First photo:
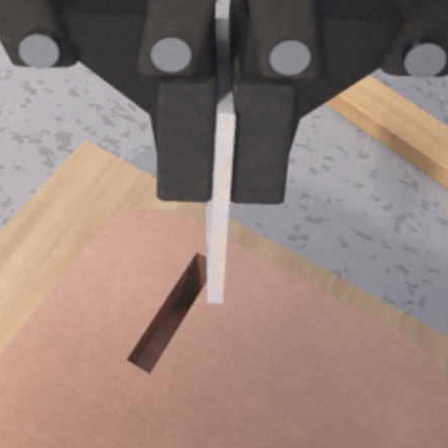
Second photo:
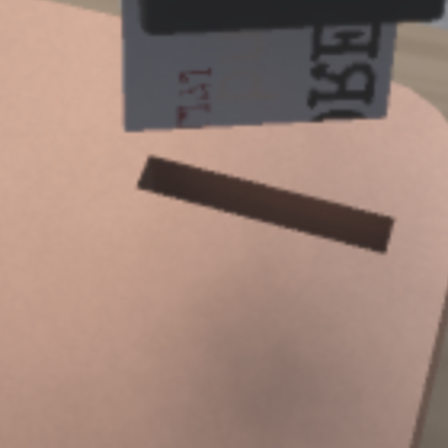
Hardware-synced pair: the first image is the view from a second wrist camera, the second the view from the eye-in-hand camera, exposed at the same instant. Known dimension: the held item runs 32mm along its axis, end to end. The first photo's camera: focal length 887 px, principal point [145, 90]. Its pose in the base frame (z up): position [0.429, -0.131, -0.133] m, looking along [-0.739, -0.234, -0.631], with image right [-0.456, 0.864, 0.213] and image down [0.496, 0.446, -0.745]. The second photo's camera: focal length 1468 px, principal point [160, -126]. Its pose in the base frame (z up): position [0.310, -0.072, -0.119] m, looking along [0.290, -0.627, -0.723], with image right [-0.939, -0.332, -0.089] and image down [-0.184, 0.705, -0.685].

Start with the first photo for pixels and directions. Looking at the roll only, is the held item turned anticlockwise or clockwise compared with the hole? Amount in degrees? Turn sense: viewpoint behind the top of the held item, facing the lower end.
Anticlockwise, 24 degrees

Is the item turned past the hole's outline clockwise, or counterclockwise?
counterclockwise

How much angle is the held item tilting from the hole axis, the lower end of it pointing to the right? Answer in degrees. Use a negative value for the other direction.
14

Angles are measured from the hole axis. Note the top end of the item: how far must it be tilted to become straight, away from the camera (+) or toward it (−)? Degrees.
-2°

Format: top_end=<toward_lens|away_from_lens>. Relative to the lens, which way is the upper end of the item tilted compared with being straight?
top_end=away_from_lens

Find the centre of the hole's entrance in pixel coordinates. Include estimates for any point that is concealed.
[175, 308]

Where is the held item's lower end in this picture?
[213, 243]

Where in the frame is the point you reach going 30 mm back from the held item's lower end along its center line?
[223, 74]

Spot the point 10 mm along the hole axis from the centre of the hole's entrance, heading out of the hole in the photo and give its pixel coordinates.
[190, 270]

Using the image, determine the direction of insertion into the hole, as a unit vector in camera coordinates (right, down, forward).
[-0.21, 0.75, 0.63]

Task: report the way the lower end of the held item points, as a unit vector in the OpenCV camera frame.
[0.00, 0.83, 0.55]

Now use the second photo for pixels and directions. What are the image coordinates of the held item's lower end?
[254, 118]

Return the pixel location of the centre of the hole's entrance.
[263, 202]

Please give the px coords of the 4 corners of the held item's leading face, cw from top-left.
[122, 117], [382, 104], [386, 119], [124, 133]

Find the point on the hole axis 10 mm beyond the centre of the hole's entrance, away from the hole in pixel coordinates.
[259, 147]

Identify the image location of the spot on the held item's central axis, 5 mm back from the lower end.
[256, 76]

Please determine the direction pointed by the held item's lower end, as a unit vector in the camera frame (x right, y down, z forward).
[0.00, 0.83, 0.55]

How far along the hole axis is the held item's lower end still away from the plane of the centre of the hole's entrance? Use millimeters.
17.5 mm

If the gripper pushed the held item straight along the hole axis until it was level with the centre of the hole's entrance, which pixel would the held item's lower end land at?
[262, 218]

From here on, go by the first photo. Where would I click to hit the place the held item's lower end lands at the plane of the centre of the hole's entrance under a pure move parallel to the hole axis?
[185, 312]

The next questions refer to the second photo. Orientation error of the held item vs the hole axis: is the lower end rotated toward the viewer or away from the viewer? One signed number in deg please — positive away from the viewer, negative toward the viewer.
-13
